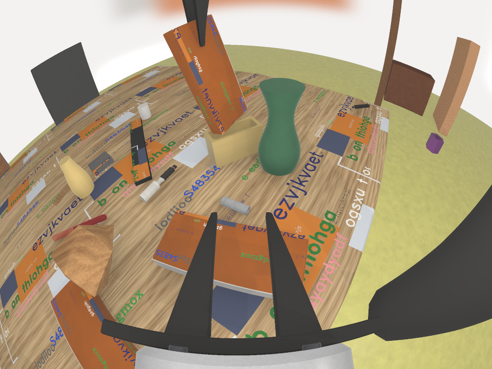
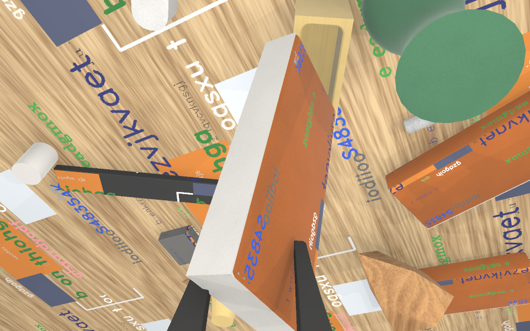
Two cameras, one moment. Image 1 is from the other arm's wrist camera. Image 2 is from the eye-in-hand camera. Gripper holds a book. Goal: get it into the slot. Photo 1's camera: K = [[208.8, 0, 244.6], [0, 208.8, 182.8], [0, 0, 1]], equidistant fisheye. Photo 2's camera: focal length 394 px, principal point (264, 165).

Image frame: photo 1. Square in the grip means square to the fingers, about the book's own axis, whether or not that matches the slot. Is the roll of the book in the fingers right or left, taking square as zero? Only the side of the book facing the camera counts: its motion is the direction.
Right

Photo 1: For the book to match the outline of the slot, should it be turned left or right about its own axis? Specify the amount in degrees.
29° left

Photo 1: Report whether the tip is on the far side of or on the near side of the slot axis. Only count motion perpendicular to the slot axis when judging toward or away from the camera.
Far side

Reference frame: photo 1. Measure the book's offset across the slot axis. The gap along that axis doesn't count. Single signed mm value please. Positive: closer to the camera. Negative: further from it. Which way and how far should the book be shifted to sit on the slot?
7

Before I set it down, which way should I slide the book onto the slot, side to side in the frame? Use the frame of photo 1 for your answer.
Right

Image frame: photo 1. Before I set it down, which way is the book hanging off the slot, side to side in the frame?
Left
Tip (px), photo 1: (230, 120)
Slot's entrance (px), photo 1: (232, 127)
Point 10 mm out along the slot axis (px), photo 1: (232, 120)
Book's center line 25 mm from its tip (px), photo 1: (223, 103)
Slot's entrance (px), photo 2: (316, 78)
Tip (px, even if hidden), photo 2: (302, 80)
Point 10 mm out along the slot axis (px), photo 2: (316, 86)
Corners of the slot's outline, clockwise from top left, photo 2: (302, 24), (344, 26), (328, 124), (292, 121)
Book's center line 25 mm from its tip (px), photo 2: (295, 112)
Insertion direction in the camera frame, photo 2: [0.08, -0.62, 0.78]
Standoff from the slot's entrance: 6 mm
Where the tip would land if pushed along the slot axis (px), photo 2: (302, 75)
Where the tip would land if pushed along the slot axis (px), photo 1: (231, 124)
